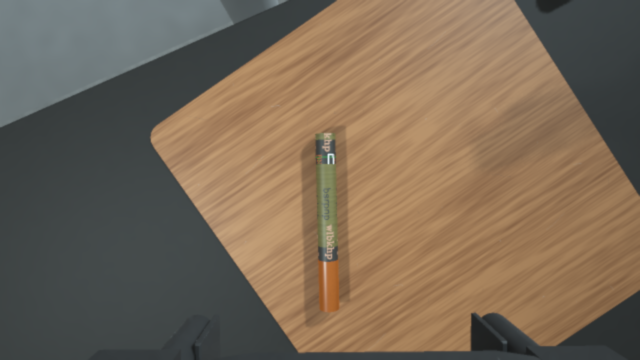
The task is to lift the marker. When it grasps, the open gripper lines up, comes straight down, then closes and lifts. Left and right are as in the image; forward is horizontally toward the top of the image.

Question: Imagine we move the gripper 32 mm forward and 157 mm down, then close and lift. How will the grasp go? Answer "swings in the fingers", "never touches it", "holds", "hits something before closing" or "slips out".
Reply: holds

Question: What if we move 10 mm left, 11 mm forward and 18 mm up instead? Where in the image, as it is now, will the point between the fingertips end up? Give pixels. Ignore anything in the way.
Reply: (318, 339)

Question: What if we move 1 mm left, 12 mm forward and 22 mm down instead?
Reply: (338, 287)
